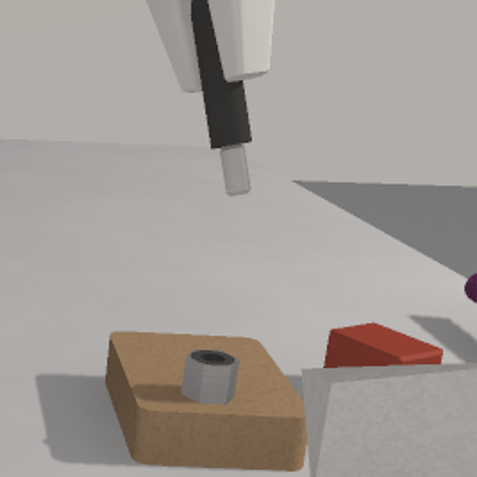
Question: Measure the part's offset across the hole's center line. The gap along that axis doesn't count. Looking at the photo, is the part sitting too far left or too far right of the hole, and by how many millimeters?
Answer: Too far right, 1 mm
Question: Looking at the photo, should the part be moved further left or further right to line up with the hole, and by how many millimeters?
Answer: Further left, 1 mm
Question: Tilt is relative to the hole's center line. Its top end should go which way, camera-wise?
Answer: Toward the camera.
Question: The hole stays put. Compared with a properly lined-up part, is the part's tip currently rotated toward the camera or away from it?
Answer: The tip is rotated 10° toward the camera.
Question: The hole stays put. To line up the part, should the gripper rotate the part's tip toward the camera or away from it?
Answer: Rotate the tip 10° away from the camera.
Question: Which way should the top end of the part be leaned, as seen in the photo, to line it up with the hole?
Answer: Right
